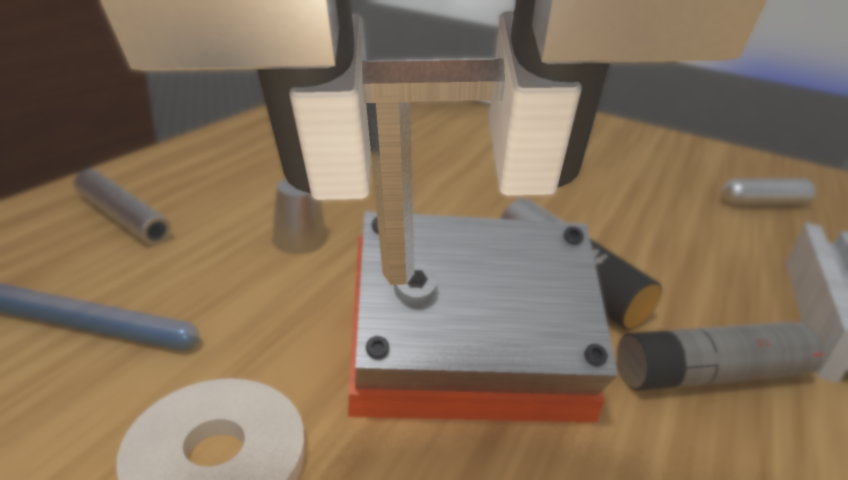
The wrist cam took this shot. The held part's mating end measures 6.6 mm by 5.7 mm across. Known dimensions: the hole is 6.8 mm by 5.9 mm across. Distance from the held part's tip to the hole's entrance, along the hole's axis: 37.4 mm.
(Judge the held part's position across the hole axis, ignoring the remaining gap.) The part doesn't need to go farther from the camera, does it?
Yes, it does.
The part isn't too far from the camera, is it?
No, it isn't.
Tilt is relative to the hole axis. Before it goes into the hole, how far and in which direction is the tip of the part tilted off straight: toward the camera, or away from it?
3.8° toward the camera
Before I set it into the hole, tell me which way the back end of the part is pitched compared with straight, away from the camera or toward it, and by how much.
Away from the camera by 3.8°
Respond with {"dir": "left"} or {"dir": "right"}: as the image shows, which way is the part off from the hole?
{"dir": "left"}
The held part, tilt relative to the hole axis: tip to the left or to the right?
Right
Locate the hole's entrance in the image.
[416, 278]
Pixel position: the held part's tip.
[398, 274]
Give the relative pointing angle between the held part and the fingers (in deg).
0.0
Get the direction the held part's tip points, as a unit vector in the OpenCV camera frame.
[0.00, 0.63, 0.78]
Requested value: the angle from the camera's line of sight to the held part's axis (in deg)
36.1
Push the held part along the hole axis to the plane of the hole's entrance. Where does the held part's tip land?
[388, 349]
